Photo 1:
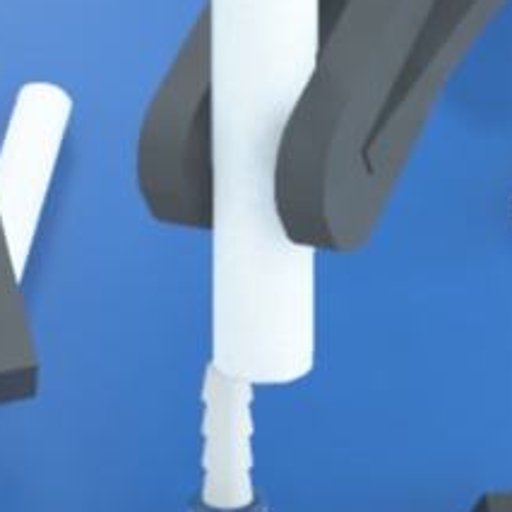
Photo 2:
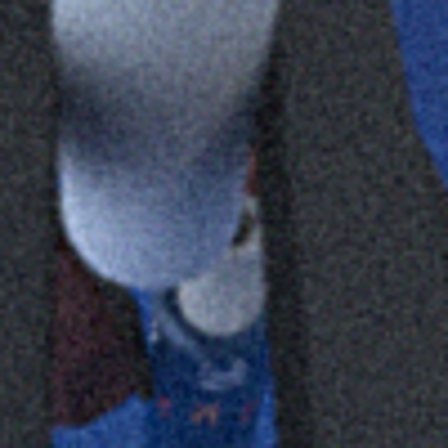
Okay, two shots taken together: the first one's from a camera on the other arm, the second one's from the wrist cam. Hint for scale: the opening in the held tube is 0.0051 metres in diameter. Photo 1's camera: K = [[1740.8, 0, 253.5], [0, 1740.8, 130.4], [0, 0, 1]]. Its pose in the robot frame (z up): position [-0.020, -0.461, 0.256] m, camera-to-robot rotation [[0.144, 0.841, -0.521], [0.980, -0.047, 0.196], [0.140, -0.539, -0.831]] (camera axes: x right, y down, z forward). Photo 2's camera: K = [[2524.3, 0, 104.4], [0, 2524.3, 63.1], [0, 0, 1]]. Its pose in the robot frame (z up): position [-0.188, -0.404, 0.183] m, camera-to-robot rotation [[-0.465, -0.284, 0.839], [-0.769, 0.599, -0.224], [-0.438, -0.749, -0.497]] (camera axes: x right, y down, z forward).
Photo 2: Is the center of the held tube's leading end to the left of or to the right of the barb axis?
Left
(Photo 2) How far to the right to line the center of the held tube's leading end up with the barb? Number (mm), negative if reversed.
4.2
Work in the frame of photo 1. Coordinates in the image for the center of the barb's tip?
(227,365)
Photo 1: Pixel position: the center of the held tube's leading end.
(262,365)
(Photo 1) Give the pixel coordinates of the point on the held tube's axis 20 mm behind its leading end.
(263,153)
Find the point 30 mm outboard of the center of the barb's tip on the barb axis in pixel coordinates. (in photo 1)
(227,48)
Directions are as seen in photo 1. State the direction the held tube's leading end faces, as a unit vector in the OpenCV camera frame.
[0.00, 0.97, 0.25]
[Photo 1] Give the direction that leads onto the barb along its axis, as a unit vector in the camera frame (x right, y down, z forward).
[0.00, 0.97, 0.25]
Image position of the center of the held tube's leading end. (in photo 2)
(151,204)
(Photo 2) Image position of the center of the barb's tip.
(232,224)
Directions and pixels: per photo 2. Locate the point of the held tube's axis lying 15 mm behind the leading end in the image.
(157,105)
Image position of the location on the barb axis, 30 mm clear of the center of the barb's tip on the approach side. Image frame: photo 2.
(268,5)
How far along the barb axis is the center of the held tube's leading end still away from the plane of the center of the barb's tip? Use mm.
1.1 mm
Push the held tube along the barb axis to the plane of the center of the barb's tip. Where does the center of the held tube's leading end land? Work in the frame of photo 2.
(151,211)
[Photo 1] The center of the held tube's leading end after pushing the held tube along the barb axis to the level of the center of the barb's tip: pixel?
(262,376)
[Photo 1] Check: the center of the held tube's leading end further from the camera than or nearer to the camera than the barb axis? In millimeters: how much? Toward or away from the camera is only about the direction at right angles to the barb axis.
2.6 mm nearer
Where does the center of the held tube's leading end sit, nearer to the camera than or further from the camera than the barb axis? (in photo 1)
Nearer
